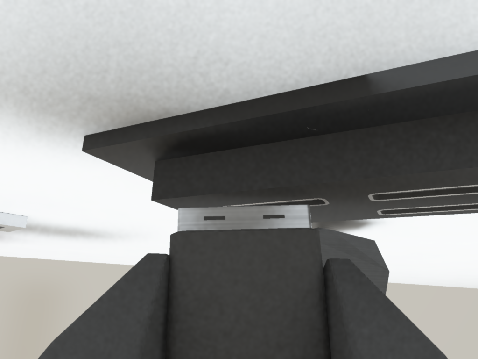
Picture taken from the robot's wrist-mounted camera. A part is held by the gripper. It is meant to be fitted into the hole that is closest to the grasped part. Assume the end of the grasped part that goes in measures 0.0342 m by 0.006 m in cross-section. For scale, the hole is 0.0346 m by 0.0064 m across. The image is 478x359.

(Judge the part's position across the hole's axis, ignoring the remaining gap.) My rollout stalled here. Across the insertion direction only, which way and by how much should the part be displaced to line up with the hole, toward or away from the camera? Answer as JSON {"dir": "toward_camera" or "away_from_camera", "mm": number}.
{"dir": "away_from_camera", "mm": 15.2}
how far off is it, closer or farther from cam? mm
closer, 15.2 mm
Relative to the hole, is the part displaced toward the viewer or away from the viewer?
Toward the viewer
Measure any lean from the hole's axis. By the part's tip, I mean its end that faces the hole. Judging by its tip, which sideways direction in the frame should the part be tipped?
Right
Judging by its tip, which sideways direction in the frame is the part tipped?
Left
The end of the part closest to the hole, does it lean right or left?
It leans left.
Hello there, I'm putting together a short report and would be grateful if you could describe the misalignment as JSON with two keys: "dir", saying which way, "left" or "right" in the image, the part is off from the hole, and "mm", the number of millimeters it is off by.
{"dir": "left", "mm": 6.8}
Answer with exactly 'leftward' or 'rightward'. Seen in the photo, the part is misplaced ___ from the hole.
leftward
